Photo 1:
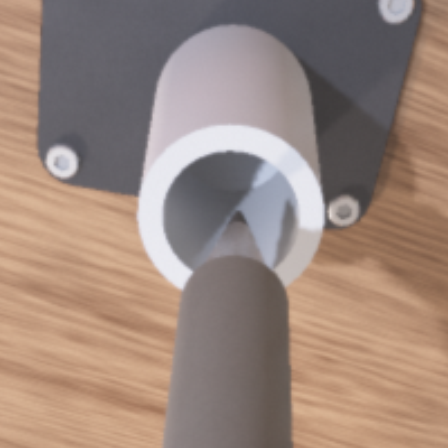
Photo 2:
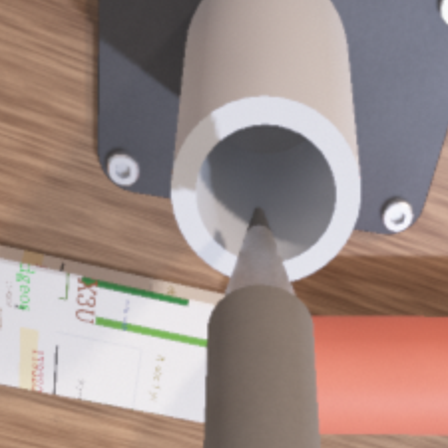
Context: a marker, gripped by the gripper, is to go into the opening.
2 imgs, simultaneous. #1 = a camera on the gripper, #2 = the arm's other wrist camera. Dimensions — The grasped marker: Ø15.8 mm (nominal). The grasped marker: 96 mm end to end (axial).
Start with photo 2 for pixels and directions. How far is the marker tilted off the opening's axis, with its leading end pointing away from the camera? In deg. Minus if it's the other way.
-1

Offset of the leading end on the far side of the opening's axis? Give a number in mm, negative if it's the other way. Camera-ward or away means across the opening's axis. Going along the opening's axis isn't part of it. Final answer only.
1.5

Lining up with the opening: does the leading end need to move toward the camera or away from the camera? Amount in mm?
1.5 mm toward
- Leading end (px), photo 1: [238, 215]
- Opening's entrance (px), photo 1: [231, 220]
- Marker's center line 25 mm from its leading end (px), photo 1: [235, 288]
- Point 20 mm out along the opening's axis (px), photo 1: [229, 279]
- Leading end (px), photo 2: [258, 211]
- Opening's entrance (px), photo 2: [266, 198]
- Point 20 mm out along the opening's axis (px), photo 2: [265, 269]
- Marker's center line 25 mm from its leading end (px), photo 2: [260, 307]
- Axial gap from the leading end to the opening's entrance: 1.4 mm
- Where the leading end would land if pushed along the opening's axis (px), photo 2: [258, 206]
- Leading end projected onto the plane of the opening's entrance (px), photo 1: [238, 211]

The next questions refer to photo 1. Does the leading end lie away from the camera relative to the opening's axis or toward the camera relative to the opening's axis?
Toward
